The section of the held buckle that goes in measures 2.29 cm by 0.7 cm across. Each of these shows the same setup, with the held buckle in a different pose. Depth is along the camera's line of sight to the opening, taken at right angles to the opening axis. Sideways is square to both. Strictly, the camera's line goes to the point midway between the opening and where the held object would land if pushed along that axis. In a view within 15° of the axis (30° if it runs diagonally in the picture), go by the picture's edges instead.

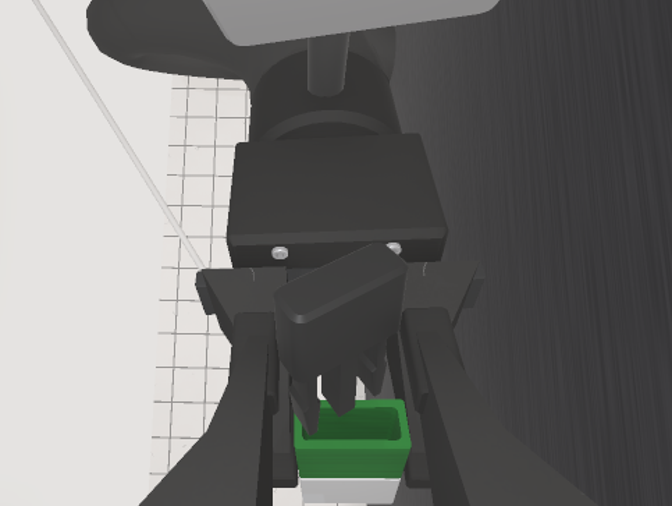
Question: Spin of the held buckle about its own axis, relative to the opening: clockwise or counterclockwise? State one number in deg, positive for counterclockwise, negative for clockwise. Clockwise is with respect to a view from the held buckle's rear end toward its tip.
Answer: 31.6
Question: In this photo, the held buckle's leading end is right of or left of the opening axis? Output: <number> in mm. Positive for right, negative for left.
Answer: -3
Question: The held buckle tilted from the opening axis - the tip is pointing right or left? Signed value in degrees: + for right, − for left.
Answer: -0.1
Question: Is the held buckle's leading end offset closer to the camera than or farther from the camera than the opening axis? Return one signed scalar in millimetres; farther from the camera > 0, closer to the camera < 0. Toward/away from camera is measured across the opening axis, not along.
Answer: 3
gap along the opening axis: 6 mm

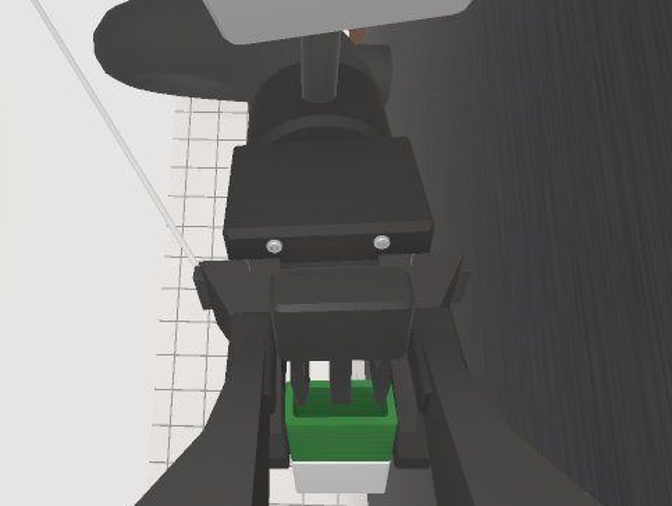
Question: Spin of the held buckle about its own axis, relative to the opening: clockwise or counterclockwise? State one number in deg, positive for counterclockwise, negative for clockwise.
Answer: 0.0
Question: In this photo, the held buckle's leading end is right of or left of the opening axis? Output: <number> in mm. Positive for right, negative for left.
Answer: 0
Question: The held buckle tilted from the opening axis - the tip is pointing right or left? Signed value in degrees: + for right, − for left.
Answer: 0.0
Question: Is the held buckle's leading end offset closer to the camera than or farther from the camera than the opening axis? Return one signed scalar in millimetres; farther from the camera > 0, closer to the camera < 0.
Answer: 0
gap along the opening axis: 6 mm

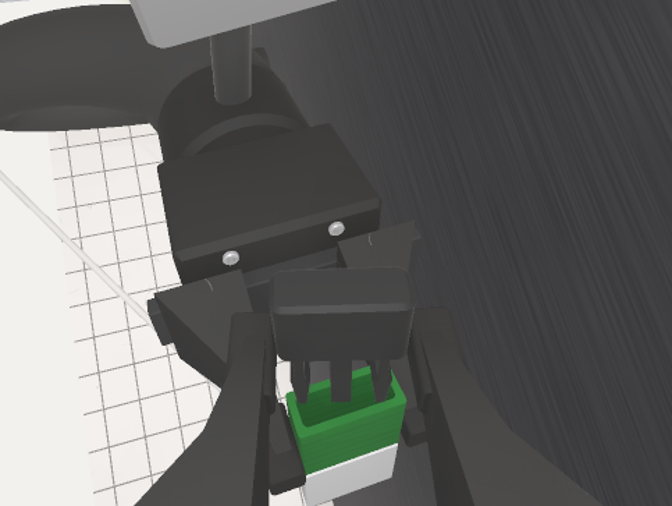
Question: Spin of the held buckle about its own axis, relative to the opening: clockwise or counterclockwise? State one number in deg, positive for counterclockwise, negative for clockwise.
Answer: -17.6
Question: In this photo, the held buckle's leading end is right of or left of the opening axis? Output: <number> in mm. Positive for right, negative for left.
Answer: -1
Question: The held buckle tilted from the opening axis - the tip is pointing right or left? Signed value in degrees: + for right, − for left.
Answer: 0.2
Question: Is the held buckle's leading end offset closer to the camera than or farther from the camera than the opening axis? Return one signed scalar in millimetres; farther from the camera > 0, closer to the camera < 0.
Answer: 2
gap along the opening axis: 0 mm

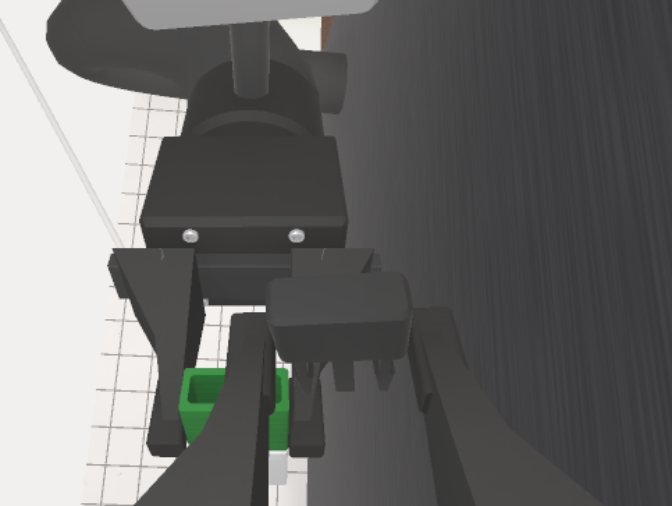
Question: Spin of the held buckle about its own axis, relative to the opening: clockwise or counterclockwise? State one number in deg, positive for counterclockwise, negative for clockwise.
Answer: -1.2
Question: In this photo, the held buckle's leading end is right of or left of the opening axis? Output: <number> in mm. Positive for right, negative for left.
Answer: 27
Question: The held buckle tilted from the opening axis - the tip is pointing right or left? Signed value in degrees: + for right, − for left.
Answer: 7.3
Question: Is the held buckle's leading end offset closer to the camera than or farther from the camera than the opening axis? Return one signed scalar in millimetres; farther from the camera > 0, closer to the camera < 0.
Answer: 2
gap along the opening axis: 4 mm

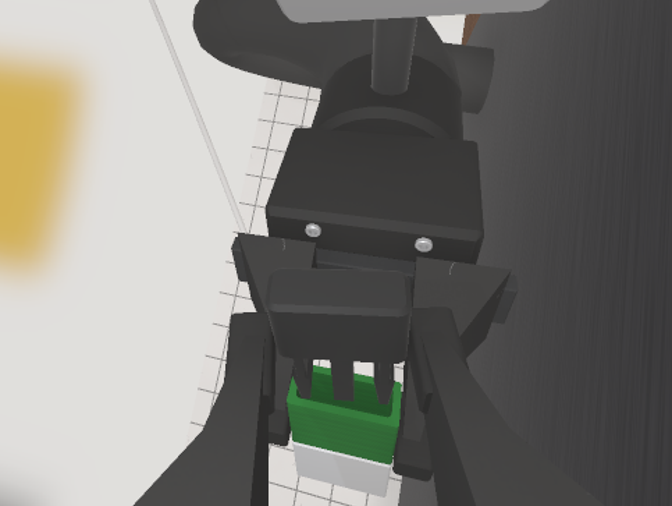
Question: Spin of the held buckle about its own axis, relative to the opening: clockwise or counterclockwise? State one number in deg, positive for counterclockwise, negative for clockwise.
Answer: 7.1
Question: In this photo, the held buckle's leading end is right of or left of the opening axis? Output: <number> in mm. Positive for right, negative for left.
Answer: 0
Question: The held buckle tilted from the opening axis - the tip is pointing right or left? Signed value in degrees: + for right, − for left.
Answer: 2.5
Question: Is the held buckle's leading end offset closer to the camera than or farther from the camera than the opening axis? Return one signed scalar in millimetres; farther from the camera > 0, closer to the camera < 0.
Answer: 0
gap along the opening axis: 3 mm

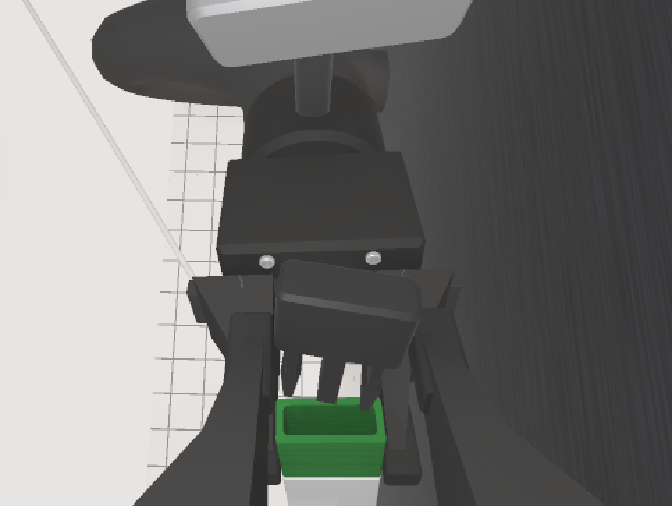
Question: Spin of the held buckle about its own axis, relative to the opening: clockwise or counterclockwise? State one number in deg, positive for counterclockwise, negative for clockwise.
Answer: -8.1
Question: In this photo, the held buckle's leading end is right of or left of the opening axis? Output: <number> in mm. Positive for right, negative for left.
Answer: 0
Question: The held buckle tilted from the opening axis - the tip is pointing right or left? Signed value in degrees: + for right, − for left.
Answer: -6.5
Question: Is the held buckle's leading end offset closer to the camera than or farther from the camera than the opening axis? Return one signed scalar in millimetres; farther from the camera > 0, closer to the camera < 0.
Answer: 2
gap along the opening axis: 11 mm

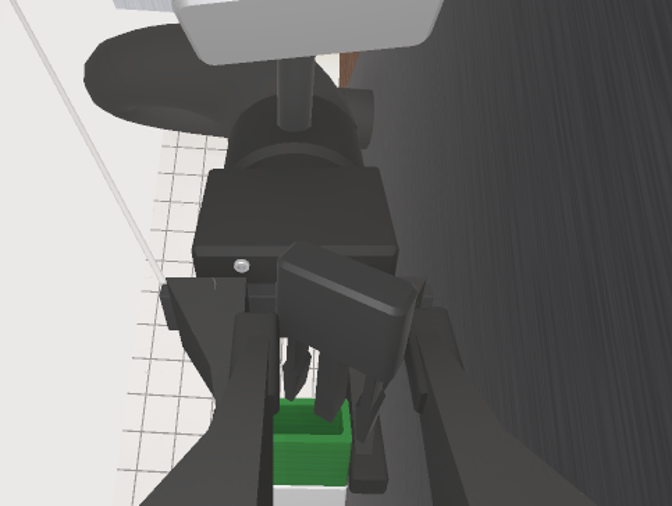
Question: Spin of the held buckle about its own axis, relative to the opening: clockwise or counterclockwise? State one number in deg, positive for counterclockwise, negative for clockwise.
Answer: -31.1
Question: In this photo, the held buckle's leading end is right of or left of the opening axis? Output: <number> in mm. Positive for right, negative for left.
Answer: 8
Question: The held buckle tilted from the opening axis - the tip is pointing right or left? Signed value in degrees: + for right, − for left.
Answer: -2.6
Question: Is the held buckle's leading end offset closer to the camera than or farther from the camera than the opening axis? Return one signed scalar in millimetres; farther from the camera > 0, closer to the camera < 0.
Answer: -2
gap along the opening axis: 9 mm

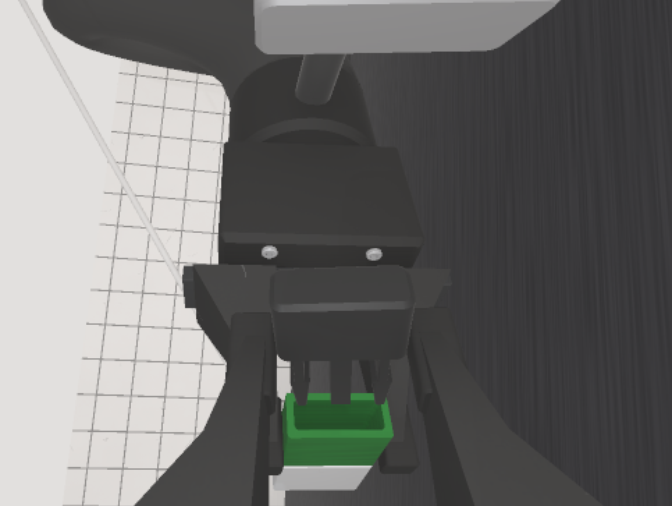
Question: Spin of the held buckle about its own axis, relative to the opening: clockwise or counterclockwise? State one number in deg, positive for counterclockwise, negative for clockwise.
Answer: -3.2
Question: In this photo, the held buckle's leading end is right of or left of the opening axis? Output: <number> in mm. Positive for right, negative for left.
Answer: -2
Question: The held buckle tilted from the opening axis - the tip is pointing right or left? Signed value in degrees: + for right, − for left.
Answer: 9.9
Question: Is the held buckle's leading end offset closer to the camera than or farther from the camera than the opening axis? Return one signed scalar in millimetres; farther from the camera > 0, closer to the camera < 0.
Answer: 0
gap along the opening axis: 13 mm
